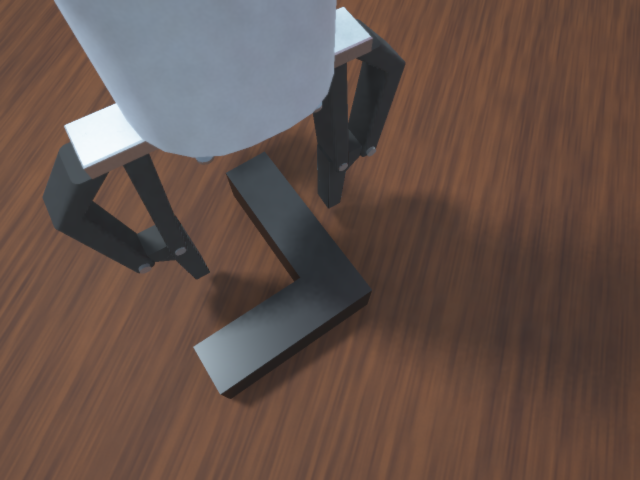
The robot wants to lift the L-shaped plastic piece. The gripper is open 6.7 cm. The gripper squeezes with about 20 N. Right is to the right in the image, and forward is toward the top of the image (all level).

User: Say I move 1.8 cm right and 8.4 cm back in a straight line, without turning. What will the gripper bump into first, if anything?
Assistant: The L-shaped plastic piece
